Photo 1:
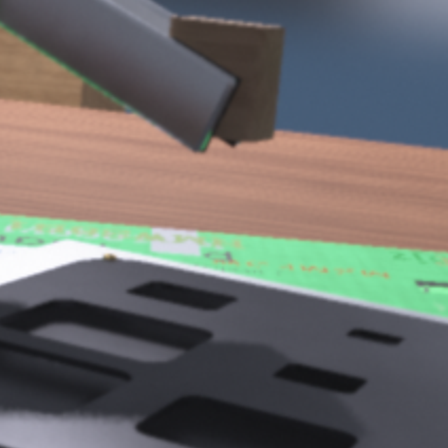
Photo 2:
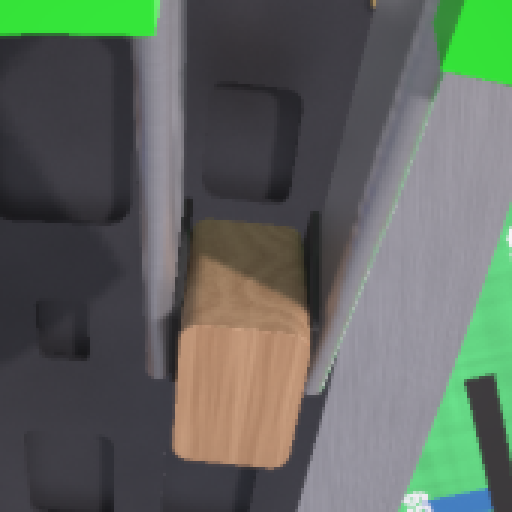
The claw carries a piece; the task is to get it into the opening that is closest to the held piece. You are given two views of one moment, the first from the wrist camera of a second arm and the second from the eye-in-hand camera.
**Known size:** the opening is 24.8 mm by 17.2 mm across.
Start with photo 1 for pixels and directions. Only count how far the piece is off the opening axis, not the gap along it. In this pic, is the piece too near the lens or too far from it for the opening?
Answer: Too near
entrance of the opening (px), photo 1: (182, 295)
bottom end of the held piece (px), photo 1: (217, 133)
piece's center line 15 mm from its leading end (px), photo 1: (223, 70)
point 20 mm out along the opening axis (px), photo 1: (189, 215)
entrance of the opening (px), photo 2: (251, 145)
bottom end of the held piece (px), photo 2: (241, 288)
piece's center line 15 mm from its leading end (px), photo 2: (239, 348)
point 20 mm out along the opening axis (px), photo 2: (251, 193)
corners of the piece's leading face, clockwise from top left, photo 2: (192, 216), (305, 228), (284, 353), (184, 343)
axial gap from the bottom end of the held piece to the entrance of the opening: 40.8 mm
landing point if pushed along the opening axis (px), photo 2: (243, 170)
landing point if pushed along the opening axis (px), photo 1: (201, 300)
